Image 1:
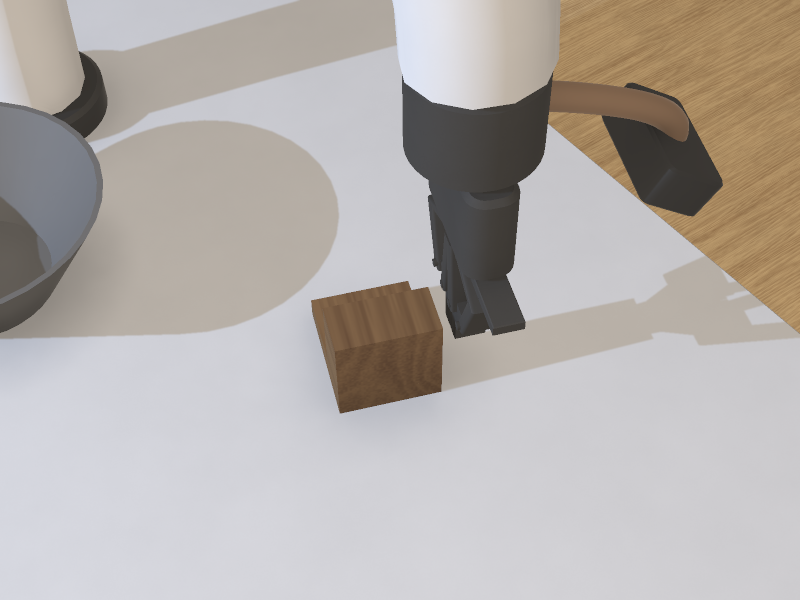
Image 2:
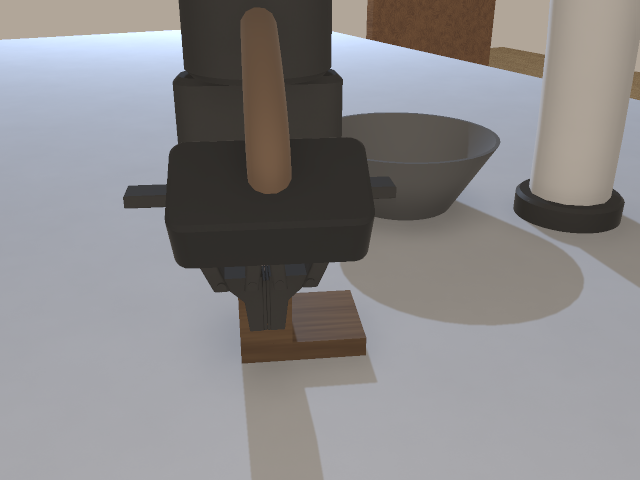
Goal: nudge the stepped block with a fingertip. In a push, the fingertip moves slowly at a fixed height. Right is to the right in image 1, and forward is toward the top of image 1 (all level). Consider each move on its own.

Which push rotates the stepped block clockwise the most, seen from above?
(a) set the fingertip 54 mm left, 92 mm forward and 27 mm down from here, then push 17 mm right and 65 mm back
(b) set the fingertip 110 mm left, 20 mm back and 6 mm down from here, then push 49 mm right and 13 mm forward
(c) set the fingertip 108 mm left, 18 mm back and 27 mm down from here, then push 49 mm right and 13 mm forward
(a)
